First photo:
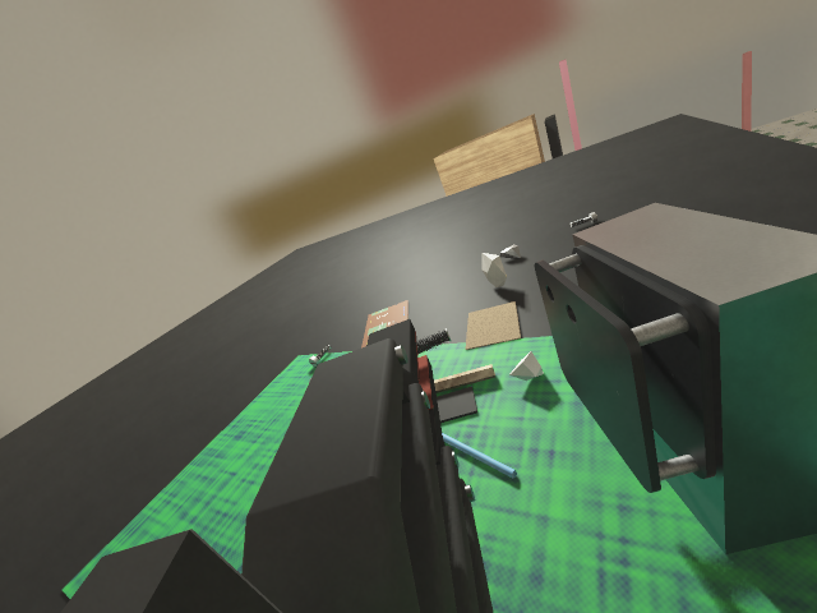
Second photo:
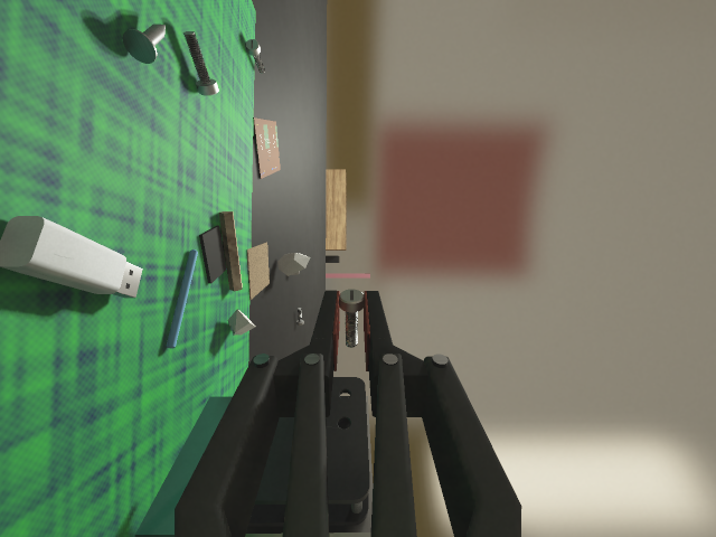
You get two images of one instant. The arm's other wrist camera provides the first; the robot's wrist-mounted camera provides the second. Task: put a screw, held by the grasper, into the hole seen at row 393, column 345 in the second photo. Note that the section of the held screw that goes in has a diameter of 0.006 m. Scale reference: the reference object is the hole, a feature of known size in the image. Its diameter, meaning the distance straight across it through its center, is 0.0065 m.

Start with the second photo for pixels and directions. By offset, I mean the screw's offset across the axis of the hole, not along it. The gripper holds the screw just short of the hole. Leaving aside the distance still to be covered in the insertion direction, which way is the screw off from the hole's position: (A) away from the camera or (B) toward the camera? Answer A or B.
B
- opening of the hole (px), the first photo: (549, 293)
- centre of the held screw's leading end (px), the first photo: (448, 334)
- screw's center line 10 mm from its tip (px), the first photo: (425, 344)
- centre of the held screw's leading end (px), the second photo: (351, 343)
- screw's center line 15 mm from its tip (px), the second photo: (351, 319)
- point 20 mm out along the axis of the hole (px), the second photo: (344, 367)
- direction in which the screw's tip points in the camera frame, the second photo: [-0.01, 0.88, 0.48]
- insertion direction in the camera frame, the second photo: [-0.02, 0.91, 0.41]
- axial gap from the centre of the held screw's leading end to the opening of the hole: 43.6 mm
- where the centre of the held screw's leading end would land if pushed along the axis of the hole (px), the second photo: (351, 407)
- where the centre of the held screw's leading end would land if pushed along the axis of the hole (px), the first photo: (557, 295)
